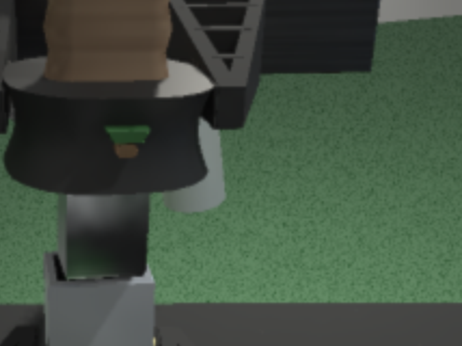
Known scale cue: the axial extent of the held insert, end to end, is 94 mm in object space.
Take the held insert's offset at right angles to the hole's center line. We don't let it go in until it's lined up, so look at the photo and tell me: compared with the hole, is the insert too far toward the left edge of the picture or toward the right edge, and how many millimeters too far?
Toward the right edge, 0.7 mm

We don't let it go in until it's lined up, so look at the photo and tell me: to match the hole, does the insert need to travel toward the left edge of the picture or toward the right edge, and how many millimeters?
Toward the left edge, 0.7 mm

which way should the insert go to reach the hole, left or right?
left

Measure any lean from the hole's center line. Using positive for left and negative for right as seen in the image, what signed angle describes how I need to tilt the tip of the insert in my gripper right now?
-2°

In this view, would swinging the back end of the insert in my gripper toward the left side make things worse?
No

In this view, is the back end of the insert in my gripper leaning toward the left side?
No

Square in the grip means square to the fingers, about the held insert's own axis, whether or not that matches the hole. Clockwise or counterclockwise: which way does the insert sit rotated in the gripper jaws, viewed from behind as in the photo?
Counterclockwise

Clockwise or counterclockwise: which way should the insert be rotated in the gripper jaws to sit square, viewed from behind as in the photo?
Clockwise

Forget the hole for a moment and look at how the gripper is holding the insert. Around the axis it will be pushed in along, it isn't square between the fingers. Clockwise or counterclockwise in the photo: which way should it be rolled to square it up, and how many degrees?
clockwise, 7 degrees

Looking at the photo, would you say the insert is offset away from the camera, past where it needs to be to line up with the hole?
No

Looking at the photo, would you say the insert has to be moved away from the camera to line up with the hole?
Yes

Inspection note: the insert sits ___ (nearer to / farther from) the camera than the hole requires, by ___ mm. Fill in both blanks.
Nearer to, 5.9 mm
